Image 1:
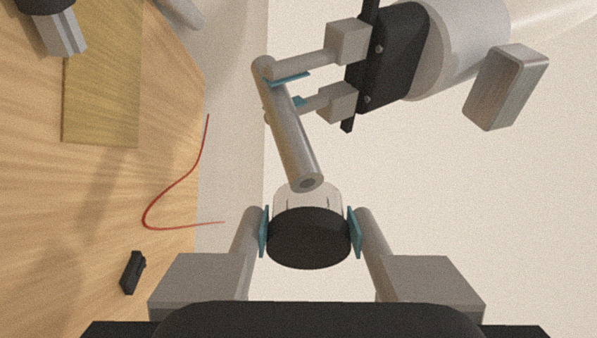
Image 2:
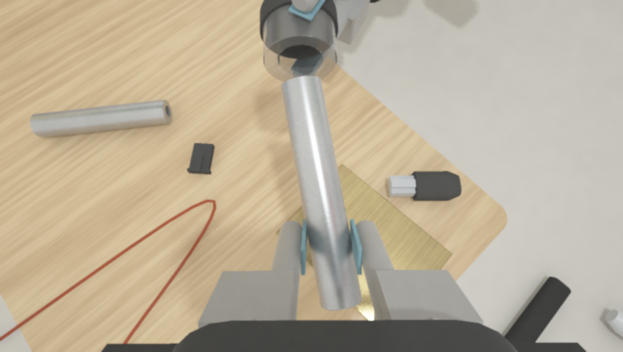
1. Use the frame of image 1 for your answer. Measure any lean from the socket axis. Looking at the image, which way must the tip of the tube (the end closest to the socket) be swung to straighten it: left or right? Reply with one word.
left
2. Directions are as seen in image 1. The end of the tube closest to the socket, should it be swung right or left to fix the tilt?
It should be swung left.
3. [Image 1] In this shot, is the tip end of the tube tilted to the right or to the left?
It's tilted to the right.
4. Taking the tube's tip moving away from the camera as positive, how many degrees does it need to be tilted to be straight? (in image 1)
-9°
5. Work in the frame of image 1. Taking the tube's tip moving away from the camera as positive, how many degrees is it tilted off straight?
9°
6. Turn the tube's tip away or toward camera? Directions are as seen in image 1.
toward
